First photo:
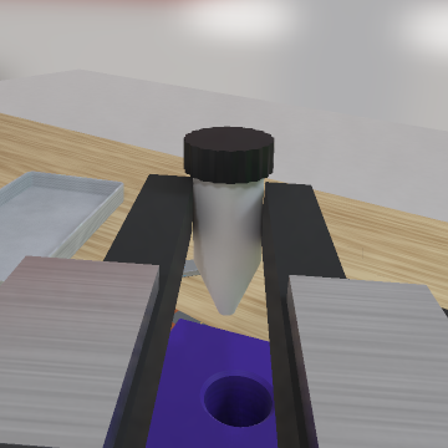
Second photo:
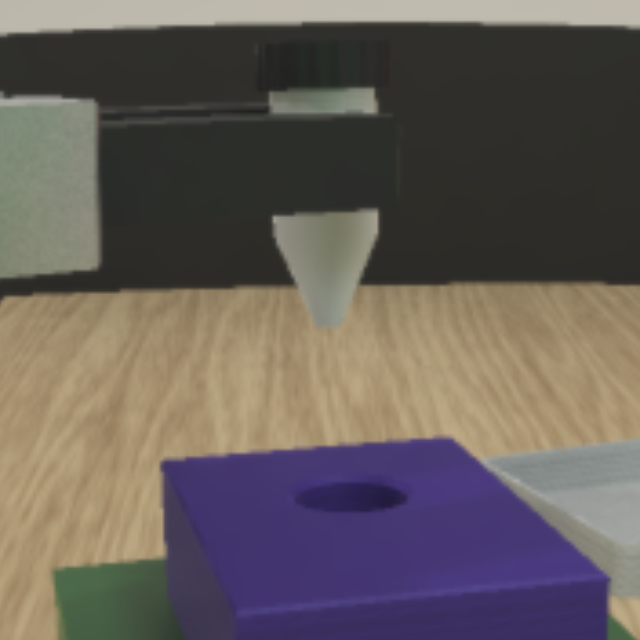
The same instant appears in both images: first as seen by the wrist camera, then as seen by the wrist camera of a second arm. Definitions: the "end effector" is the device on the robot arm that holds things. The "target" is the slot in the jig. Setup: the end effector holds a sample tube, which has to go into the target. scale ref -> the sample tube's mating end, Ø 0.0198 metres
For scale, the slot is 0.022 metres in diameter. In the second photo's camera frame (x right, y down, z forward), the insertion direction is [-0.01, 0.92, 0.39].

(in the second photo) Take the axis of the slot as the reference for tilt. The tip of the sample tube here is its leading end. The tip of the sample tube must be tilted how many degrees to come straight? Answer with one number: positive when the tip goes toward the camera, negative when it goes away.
-2°

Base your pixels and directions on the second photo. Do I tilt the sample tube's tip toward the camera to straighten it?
No.

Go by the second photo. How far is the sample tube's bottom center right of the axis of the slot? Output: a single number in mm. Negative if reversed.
-4.0

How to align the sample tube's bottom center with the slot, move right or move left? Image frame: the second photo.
right

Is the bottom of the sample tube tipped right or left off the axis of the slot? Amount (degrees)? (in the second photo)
1° right

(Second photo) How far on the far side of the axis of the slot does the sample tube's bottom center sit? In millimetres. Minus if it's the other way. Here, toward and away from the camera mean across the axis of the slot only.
4.2
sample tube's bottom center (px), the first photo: (226, 310)
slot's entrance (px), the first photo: (238, 396)
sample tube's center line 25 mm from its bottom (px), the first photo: (227, 235)
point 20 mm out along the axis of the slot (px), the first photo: (242, 343)
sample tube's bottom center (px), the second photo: (328, 325)
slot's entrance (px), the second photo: (351, 492)
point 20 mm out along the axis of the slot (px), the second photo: (350, 392)
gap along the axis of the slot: 32.3 mm
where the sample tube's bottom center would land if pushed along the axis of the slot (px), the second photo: (330, 486)
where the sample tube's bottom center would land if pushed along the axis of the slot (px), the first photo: (220, 398)

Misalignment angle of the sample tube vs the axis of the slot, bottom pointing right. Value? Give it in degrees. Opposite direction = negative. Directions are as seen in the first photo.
3

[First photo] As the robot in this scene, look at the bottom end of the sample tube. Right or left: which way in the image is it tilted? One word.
right
